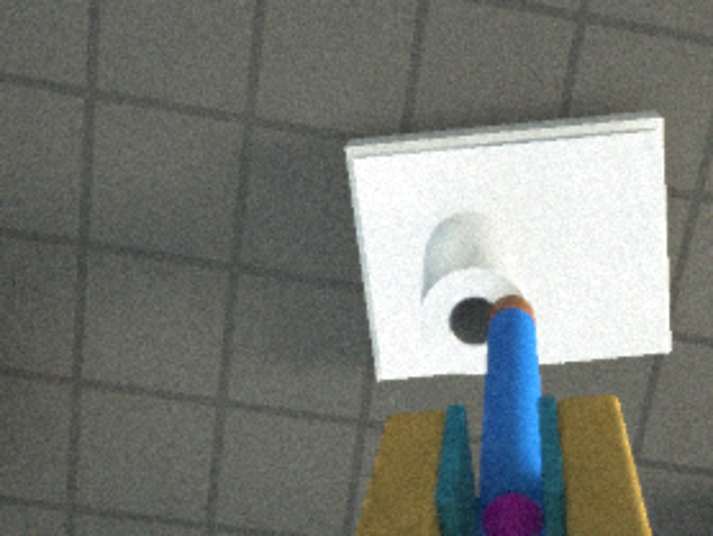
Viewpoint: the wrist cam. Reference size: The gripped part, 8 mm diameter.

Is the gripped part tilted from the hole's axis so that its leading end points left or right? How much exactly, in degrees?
3° right

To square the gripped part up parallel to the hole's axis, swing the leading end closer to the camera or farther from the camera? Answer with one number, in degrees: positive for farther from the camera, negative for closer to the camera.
-1

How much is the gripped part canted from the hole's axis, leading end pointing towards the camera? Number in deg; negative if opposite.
-1

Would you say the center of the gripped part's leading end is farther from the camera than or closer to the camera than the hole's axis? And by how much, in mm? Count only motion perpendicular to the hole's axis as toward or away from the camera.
0.5 mm closer

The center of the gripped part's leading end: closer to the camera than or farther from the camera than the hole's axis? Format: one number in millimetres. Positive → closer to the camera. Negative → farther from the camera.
0.5
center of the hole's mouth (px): (475, 322)
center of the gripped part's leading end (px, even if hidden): (512, 315)
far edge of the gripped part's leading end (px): (513, 331)
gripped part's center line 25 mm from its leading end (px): (512, 364)
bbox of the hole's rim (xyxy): [449, 298, 499, 345]
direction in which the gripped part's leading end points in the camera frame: [0.00, -0.35, 0.94]
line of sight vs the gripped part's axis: 17°
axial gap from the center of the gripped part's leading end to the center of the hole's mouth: 0.3 mm
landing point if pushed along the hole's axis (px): (511, 314)
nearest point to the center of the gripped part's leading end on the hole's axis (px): (475, 322)
